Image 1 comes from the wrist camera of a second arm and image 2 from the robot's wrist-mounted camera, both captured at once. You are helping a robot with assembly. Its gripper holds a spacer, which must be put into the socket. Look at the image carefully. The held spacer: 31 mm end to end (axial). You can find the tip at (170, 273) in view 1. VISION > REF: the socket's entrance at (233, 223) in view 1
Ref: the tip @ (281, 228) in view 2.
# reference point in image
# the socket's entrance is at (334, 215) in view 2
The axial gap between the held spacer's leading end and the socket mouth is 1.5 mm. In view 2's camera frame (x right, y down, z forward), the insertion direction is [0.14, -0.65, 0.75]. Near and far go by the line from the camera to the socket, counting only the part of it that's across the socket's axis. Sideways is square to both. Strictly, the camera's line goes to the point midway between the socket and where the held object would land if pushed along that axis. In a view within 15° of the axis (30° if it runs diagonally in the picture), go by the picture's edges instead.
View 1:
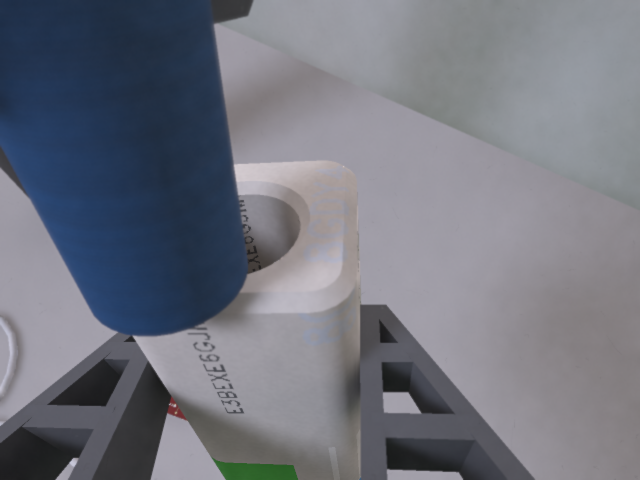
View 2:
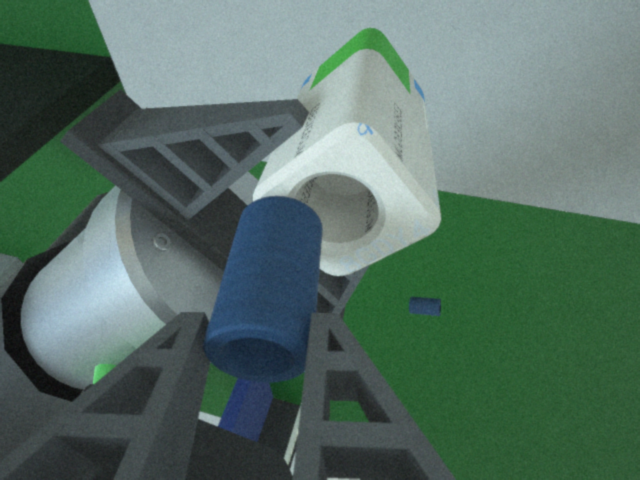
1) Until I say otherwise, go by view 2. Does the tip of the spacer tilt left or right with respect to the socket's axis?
left

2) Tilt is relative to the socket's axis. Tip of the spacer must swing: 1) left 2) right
2

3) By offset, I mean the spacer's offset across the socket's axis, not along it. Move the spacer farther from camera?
No

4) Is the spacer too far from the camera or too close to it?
Too far from the camera, by 5.9 mm.

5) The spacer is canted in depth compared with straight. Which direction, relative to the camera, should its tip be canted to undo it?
Away from the camera
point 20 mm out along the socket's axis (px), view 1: (190, 75)
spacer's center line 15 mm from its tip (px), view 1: (134, 158)
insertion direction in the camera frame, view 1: [0.09, 0.75, 0.65]
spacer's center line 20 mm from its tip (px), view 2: (267, 304)
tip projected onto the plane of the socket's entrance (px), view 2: (282, 223)
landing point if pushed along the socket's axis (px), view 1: (174, 282)
